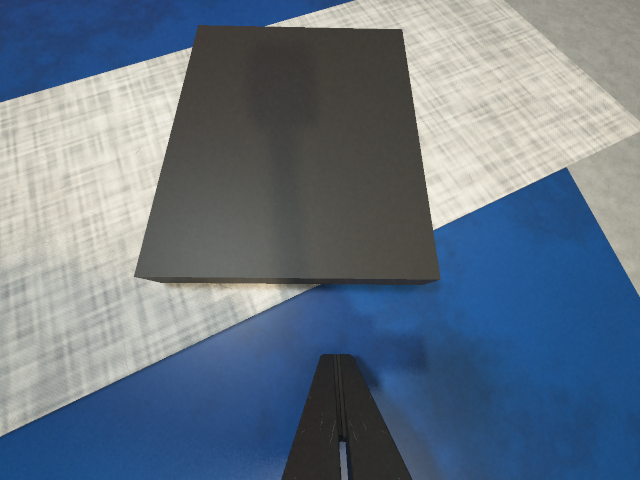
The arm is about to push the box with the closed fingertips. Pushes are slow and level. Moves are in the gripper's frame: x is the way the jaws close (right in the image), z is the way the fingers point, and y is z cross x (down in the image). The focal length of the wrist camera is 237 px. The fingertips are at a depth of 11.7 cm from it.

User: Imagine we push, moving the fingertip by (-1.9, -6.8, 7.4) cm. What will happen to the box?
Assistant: It slides along with almost no turn.

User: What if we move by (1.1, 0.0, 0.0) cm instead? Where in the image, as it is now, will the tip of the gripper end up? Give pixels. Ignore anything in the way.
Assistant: (359, 356)

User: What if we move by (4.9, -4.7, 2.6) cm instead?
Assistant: (436, 250)

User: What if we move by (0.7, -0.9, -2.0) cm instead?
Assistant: (358, 388)
